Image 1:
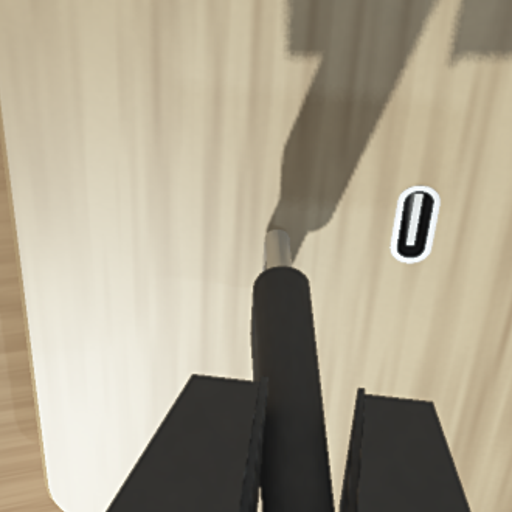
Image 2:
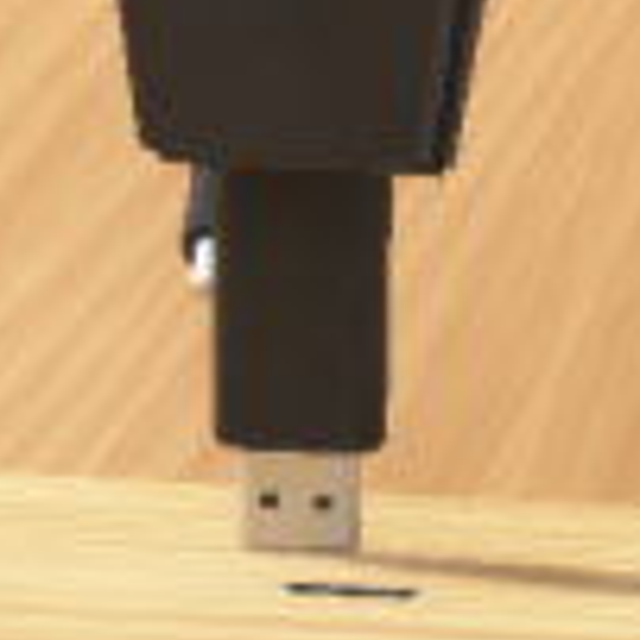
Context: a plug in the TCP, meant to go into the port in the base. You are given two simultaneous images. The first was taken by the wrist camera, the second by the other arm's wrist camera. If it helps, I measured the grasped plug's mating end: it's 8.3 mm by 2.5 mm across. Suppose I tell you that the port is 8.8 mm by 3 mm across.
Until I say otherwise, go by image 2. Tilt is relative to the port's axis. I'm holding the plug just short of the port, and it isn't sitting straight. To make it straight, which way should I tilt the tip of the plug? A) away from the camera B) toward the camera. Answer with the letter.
B

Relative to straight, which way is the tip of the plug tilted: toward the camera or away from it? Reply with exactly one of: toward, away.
away

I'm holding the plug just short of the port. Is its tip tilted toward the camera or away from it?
Away from the camera.

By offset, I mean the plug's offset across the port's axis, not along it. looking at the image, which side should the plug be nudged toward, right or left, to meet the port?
right

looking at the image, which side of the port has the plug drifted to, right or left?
left

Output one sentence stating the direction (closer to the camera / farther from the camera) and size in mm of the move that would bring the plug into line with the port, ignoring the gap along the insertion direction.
Move it 14.3 mm closer to the camera.

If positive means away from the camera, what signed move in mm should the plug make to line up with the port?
-14.3 mm

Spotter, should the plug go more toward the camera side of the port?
Yes
